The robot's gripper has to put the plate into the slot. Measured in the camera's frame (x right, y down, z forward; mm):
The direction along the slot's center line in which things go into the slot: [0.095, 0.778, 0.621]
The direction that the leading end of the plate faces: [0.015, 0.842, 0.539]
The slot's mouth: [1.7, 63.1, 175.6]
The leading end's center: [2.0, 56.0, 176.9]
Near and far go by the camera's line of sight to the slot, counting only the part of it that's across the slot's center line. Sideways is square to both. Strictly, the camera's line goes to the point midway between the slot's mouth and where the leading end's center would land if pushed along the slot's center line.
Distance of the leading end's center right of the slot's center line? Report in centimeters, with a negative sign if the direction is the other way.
0.14
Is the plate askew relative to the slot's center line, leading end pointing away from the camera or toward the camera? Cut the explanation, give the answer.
Toward
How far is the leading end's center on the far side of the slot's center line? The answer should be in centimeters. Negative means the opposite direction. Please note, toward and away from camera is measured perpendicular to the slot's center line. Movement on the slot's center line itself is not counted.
0.53
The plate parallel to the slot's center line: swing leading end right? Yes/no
Yes
